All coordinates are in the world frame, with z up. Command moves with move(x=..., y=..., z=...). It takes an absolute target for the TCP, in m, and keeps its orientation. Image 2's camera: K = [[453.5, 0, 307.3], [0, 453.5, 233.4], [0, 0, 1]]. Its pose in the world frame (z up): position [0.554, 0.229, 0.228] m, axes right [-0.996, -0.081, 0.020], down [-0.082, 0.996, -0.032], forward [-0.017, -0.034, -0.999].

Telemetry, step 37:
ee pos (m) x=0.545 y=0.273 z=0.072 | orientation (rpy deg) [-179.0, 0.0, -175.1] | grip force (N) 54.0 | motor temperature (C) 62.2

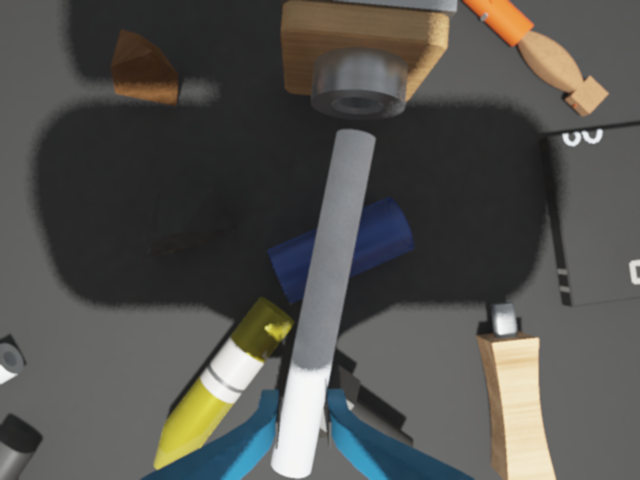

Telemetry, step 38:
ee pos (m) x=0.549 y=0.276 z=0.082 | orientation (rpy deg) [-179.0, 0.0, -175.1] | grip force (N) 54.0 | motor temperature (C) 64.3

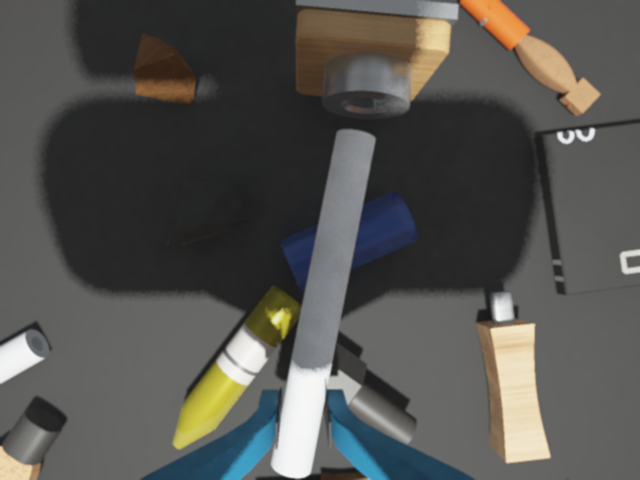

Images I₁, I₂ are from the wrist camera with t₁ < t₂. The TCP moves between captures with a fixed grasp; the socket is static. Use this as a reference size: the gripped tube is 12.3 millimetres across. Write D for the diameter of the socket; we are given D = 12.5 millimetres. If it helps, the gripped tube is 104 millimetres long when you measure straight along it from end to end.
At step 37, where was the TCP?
x=0.545 y=0.273 z=0.072
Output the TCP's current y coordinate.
0.276
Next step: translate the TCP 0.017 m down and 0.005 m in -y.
move(x=0.549, y=0.271, z=0.065)
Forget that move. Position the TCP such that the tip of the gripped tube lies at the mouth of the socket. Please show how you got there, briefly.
Now at x=0.549 y=0.276 z=0.082
Move by x=-0.002 y=-0.010 z=-0.001
x: 0.549 - 0.002 = 0.547
y: 0.276 - 0.010 = 0.266
z: 0.082 - 0.001 = 0.081
Final answer: move(x=0.547, y=0.266, z=0.081)
